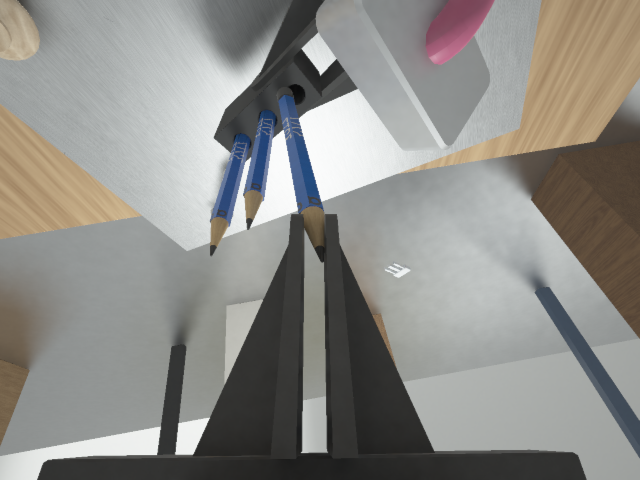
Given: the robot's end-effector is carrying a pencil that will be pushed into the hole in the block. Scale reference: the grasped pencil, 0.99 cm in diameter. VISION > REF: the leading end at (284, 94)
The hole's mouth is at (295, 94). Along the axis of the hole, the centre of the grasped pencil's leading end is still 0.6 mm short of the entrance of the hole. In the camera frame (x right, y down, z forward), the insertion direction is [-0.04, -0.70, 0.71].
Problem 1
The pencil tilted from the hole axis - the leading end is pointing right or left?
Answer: Left

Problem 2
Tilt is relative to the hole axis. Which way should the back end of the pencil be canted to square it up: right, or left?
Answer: It should be canted left.

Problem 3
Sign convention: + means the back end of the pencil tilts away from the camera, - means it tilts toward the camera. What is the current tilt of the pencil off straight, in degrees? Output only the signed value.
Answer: -2.8
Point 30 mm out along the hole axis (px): (294, 115)

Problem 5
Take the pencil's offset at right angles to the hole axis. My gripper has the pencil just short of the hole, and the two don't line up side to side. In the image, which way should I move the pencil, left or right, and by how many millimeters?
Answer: Right, 6.5 mm
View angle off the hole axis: 20.4 degrees
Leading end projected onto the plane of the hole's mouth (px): (284, 94)
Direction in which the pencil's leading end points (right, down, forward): [-0.16, -0.67, 0.73]
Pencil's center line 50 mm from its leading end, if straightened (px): (280, 133)
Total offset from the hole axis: 6.6 mm
